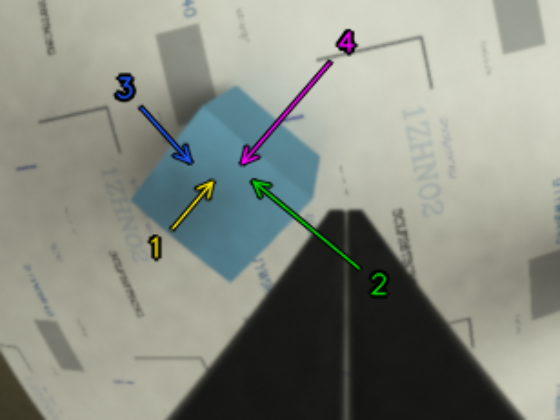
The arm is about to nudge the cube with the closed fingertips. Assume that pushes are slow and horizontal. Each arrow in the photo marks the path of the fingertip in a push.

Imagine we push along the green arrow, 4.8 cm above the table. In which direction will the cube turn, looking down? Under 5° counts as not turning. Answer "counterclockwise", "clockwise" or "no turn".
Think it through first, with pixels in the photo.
The push goes from (359, 268) to (253, 181).
In the photo, it goes mostly left.
The center of mass is at (232, 178). Projected to the push's height, it's at (222, 191).
The push's line passes above the center of mass.
Pushing left, above the center of mass, turns it counterclockwise.
Answer: counterclockwise
